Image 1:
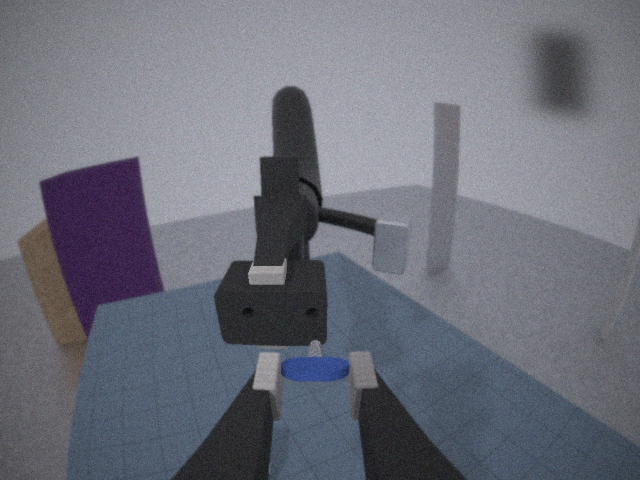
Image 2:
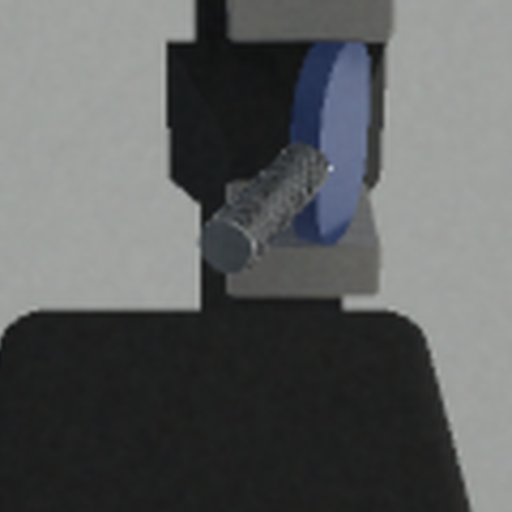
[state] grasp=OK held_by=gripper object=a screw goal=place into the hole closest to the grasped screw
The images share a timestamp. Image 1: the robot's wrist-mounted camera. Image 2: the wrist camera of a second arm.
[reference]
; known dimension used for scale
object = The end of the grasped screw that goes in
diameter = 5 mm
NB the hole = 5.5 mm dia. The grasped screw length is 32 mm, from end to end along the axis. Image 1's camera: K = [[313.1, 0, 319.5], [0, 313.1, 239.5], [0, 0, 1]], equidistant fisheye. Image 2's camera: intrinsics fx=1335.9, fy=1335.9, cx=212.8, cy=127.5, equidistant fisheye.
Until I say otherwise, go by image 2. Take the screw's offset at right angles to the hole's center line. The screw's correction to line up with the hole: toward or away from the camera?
Away
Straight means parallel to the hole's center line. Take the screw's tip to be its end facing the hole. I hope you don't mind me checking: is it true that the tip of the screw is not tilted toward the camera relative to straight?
No
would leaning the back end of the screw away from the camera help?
no
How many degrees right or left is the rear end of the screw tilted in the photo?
24° right.
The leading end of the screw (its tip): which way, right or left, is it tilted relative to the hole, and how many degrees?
Left, 24°
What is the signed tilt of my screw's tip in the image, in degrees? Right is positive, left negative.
-24°
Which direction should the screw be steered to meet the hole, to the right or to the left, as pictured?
It should be steered to the right.
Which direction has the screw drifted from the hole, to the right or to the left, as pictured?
It has drifted to the left.
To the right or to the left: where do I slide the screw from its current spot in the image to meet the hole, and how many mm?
To the right, 2.8 mm
